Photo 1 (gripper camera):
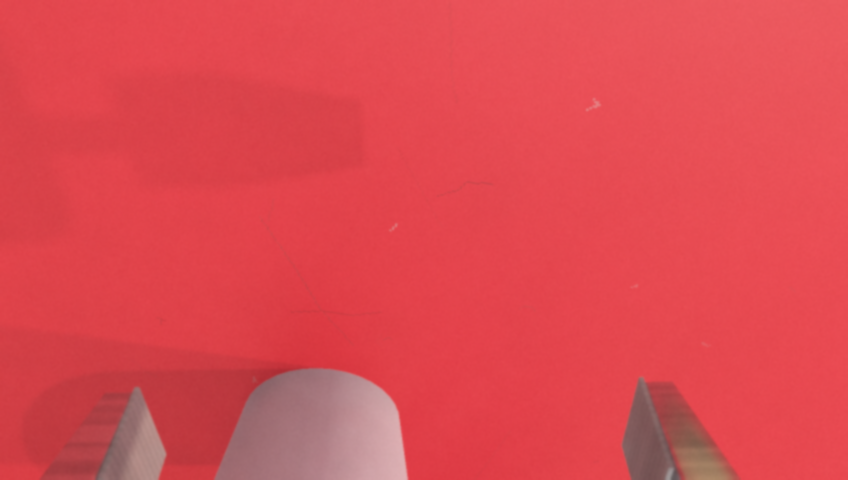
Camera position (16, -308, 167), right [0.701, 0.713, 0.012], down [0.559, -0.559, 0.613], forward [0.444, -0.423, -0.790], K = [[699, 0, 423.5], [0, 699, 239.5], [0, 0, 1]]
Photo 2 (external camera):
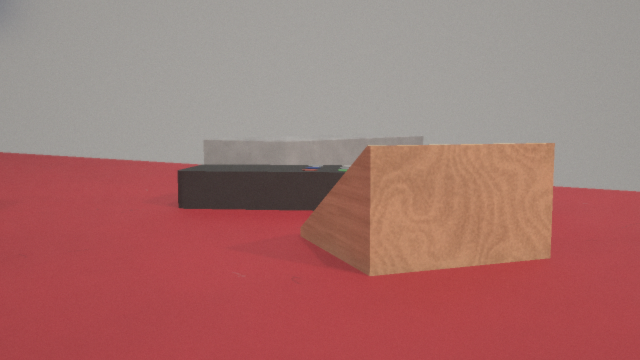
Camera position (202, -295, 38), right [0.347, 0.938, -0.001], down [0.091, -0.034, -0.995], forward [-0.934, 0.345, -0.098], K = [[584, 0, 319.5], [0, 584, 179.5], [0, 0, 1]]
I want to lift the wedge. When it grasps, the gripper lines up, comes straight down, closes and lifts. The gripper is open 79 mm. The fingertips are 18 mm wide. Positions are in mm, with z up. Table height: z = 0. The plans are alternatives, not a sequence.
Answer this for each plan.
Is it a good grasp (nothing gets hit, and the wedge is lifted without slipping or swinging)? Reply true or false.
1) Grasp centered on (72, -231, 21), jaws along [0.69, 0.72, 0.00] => false
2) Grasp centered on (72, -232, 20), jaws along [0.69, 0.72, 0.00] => false
